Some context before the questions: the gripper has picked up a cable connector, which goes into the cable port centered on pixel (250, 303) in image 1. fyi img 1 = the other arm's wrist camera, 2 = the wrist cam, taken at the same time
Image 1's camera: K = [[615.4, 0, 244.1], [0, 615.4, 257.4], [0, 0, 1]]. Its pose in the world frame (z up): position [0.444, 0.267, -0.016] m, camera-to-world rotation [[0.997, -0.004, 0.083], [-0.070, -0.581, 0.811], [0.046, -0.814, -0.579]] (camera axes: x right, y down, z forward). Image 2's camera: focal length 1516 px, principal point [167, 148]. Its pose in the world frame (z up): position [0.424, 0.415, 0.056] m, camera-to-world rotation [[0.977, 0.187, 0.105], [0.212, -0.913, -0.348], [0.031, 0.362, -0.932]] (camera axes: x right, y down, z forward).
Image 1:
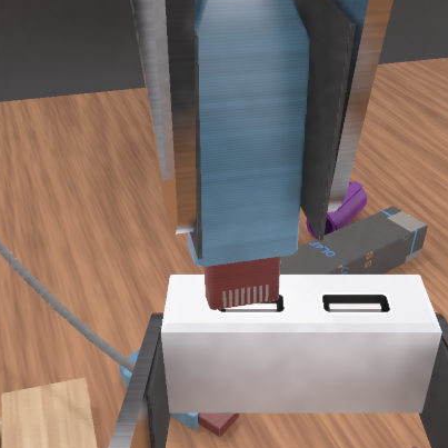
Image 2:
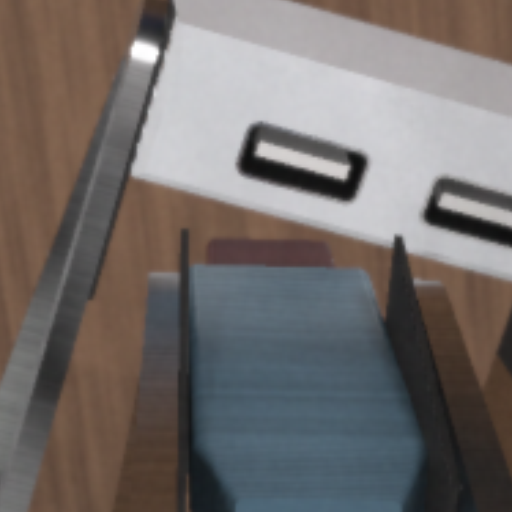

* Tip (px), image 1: [241, 297]
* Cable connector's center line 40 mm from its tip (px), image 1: [242, 72]
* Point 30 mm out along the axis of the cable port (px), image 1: [252, 166]
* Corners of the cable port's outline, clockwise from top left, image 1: [218, 294], [283, 294], [284, 312], [217, 312]
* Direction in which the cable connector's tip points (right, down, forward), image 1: [-0.01, 0.84, 0.54]
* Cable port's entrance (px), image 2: [303, 163]
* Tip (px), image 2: [267, 262]
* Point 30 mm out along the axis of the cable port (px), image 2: [327, 286]
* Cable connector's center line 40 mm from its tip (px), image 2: [303, 457]
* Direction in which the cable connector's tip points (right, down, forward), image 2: [-0.01, -0.31, 0.95]
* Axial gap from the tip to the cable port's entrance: 8.3 mm
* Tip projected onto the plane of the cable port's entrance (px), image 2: [263, 229]
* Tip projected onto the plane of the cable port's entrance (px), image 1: [242, 332]
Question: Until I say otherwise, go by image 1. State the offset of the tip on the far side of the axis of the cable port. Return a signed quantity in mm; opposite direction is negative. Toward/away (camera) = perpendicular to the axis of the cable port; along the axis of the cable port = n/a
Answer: -8.5
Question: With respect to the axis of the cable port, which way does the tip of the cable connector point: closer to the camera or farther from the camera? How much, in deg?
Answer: Closer, 3 degrees
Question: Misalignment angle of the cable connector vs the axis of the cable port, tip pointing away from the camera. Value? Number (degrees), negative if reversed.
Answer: -3
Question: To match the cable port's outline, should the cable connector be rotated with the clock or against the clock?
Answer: with
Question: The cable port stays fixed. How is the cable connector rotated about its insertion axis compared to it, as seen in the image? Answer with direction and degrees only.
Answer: counterclockwise 15 degrees
